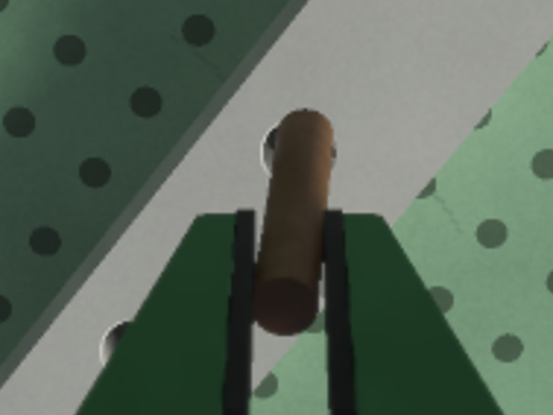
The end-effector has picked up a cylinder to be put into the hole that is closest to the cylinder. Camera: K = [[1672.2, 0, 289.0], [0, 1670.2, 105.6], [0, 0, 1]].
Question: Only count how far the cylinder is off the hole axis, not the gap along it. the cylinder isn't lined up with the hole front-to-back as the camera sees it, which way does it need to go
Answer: back, away from the camera
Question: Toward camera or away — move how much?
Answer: 4.8 mm away from the camera.
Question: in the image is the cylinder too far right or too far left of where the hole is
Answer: too far right
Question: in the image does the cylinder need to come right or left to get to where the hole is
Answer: left
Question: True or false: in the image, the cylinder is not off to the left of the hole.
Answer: True
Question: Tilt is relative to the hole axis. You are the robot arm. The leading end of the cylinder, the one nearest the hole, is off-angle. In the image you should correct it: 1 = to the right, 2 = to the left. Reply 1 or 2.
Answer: 2
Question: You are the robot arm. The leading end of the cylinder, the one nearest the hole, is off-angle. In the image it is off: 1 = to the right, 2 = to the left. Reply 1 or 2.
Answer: 1
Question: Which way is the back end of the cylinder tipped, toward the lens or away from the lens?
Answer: Away from the lens
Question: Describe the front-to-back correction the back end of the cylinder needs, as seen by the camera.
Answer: Leaning toward the camera
